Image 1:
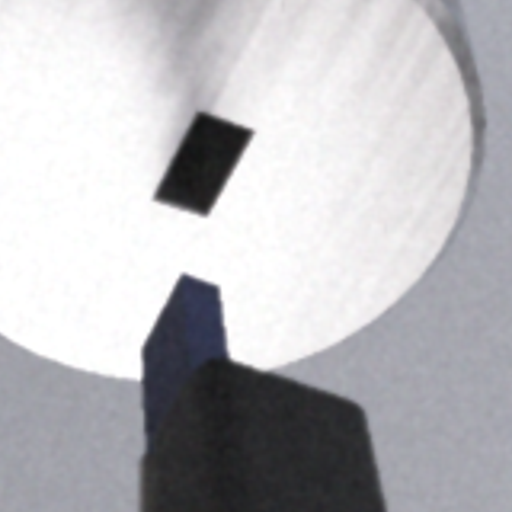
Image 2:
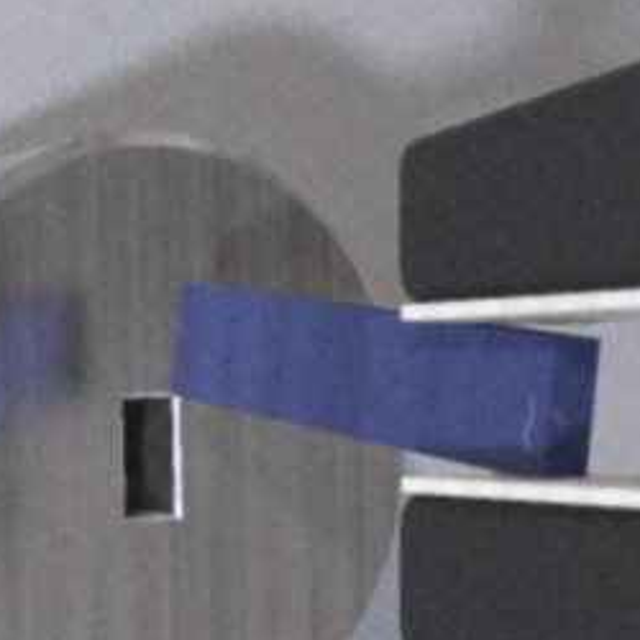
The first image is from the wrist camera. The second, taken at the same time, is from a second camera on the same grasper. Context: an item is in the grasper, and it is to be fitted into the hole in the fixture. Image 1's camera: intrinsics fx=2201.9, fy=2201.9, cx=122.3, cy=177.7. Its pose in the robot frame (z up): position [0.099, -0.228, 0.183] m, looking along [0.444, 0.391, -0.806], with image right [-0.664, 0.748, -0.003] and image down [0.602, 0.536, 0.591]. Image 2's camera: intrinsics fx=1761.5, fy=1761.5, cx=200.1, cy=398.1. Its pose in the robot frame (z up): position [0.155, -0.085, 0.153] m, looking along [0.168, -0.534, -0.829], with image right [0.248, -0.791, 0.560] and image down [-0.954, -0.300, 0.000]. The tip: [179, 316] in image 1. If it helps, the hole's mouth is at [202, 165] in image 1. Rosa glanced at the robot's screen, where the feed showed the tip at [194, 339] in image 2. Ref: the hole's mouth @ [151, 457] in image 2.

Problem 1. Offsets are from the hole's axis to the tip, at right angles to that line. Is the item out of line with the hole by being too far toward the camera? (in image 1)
No

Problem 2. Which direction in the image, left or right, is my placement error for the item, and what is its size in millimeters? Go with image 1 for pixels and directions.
Left, 2.3 mm

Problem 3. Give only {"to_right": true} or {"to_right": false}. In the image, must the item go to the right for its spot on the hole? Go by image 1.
{"to_right": true}

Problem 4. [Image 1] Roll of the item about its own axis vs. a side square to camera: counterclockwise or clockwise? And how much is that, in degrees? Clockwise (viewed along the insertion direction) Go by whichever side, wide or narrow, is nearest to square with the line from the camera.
29.4 degrees clockwise

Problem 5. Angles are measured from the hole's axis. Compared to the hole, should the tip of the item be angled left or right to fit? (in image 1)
Right.

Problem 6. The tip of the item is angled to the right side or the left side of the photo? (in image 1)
It is angled to the left side.

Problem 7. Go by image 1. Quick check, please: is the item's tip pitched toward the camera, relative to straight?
No

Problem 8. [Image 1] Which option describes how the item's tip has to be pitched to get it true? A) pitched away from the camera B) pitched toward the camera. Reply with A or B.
B
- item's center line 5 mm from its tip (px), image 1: [183, 351]
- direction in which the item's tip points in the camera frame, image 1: [-0.03, -0.48, 0.88]
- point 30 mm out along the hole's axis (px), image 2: [414, 470]
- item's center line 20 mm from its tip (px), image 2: [380, 374]
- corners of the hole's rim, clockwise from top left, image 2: [123, 398], [175, 396], [178, 514], [126, 518]
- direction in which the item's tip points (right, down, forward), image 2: [-0.58, -0.13, 0.81]
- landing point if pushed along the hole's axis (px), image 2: [130, 342]
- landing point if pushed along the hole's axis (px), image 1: [178, 250]
